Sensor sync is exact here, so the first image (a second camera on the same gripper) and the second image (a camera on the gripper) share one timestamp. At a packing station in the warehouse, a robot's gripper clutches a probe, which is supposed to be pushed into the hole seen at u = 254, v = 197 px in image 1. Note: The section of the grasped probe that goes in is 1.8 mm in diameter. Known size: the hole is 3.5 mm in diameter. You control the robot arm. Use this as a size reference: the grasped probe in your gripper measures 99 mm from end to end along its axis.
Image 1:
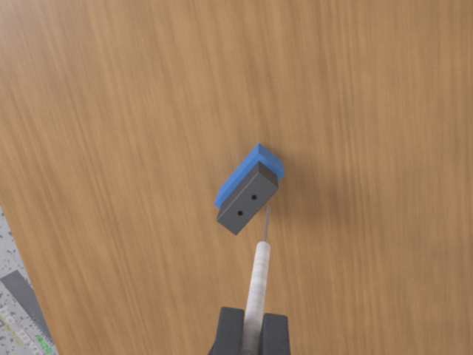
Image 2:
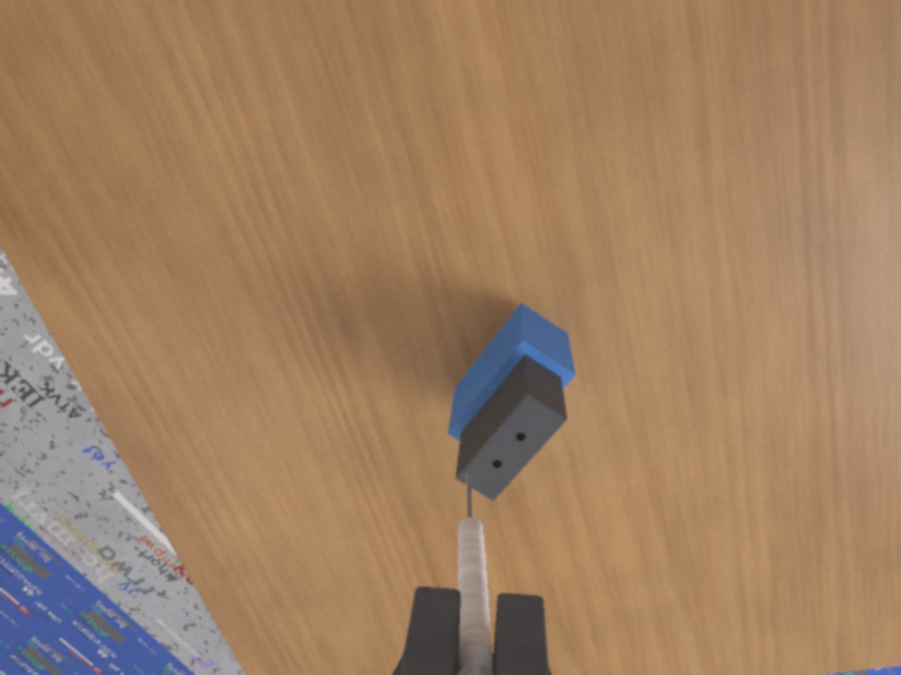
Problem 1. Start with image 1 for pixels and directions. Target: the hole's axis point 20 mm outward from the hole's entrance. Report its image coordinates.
(253, 209)
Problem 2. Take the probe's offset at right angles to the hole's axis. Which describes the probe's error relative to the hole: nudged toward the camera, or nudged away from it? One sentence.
It's nudged away from the camera.
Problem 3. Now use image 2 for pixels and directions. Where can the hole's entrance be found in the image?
(496, 464)
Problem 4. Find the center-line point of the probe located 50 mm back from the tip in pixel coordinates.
(471, 550)
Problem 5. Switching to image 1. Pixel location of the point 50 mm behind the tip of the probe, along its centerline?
(261, 263)
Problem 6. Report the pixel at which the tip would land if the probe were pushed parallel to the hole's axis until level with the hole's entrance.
(269, 200)
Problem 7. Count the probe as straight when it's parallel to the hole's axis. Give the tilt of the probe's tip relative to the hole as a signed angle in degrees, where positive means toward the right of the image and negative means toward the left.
+6°
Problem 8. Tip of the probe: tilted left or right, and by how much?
Right by 6°
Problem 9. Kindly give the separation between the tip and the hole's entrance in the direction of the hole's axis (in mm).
6.6 mm
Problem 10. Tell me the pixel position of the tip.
(269, 204)
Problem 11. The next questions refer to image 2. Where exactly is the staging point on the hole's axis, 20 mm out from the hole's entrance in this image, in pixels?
(495, 502)
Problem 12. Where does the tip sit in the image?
(468, 472)
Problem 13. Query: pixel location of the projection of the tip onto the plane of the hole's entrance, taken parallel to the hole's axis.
(469, 461)
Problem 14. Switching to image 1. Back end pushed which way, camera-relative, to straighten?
Toward the camera.
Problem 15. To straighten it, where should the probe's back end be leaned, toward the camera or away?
It should be leaned toward the camera.
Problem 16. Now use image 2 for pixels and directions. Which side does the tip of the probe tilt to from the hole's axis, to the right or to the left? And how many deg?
left, 4°
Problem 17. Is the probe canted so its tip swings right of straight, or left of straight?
Left
